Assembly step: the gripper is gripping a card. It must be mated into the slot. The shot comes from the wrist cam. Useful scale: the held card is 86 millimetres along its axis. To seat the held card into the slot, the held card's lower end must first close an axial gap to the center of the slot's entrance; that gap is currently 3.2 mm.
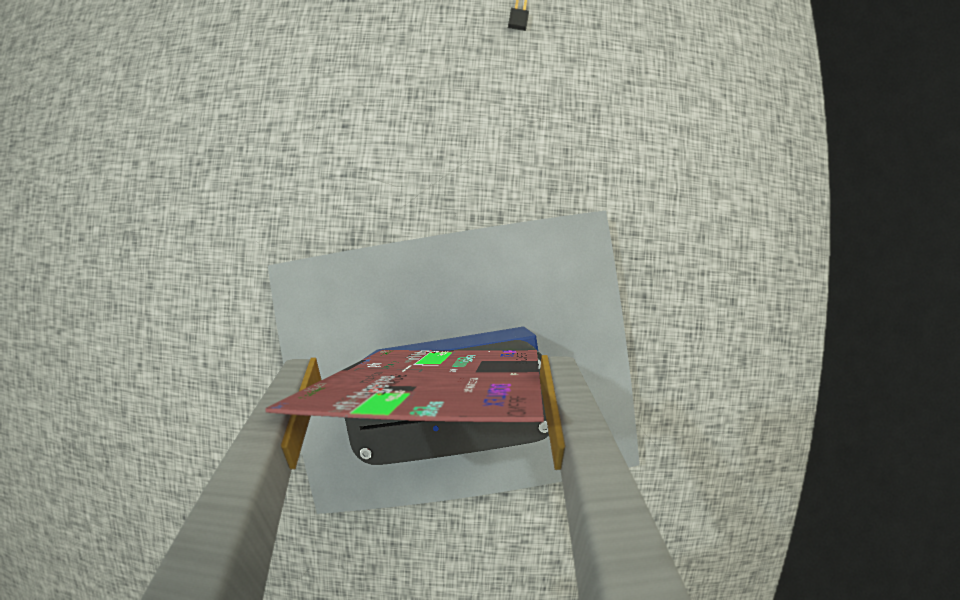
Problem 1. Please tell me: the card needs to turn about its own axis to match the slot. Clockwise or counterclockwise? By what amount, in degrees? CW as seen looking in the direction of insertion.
counterclockwise, 8°

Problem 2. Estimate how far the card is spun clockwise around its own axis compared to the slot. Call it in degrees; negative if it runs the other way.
8

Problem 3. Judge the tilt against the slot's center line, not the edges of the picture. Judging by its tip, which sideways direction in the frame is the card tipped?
Right

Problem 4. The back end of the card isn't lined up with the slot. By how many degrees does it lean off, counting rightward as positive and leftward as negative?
-7°

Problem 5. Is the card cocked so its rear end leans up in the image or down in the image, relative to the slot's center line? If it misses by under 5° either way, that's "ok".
ok

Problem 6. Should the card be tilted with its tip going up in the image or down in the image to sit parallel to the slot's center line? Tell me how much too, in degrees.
down, 1°
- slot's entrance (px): (434, 418)

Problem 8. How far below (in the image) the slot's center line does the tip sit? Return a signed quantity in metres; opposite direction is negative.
-0.0245

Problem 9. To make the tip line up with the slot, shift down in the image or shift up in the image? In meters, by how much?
down, 0.0245 m
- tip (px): (457, 351)
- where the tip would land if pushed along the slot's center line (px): (458, 350)
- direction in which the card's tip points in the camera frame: [0.09, -0.04, 0.99]
